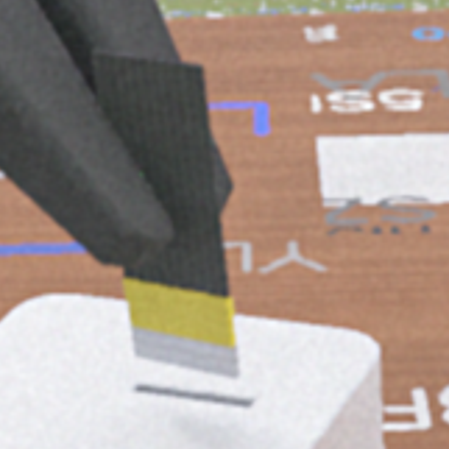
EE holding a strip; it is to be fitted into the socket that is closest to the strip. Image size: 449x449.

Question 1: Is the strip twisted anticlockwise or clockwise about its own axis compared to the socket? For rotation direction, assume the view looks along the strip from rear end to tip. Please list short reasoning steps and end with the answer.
Across its tip, its midline runs from (136, 355) to (238, 377)
Matched to the socket, that would run from (132, 359) to (242, 373)
So it's rolled about 8° clockwise
Final answer: Clockwise

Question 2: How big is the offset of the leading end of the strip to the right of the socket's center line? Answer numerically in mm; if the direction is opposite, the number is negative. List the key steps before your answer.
Tip at (186, 366), socket at (192, 394)
Gap along the axis ≈ 3.9 mm
Pushed straight in, it lands at (189, 397)
Its miss has a component of 3.7 px to the left
Scale that way ≈ 9.11 px/mm
Offset = 3.7 / 9.11 = 0.4 mm
Final answer: -0.4

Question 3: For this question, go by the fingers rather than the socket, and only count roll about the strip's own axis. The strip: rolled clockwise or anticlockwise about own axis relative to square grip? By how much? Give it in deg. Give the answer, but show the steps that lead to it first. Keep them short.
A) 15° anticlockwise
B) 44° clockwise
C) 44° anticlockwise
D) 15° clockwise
Across its tip, its midline runs from (136, 355) to (238, 377)
Square in the fingers, that would run from (145, 348) to (229, 385)
So it's rolled about 15° anticlockwise
Final answer: A

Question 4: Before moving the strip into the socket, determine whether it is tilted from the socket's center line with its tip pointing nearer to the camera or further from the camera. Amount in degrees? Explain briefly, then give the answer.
If it were straight, the strip would be seen about 63° from end-on
It's seen about 58° from end-on
Its rear end leans 63 - 58 = 5° nearer to the camera, so its tip points further from the camera
Final answer: Further, 5°

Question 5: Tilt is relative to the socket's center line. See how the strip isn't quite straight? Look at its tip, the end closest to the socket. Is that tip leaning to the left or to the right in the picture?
Right
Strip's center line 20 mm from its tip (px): (165, 204)
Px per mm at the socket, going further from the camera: 4.3
